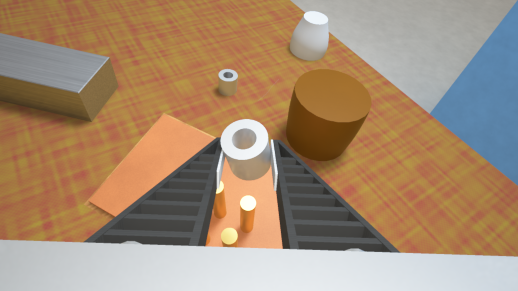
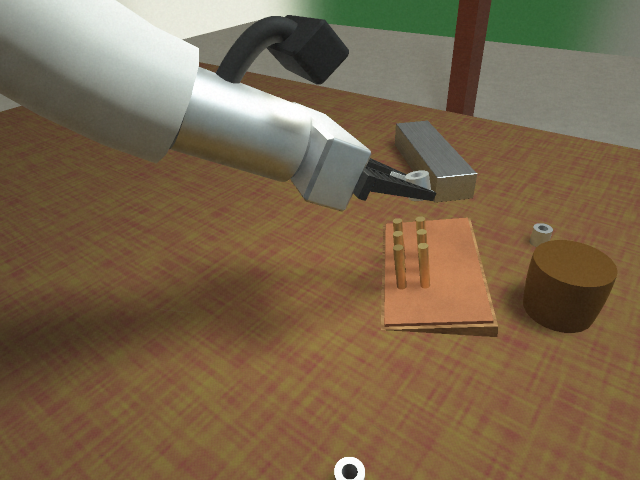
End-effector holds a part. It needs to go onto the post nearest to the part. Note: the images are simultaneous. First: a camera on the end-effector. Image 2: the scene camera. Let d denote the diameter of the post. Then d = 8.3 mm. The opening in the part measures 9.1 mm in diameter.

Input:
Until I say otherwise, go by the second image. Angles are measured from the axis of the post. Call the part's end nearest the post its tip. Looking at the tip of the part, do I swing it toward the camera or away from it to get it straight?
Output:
Away
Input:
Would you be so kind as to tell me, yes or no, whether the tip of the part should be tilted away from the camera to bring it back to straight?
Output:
Yes
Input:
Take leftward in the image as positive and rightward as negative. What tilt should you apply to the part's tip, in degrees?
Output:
5°
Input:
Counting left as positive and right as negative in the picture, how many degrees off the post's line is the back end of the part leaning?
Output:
5°
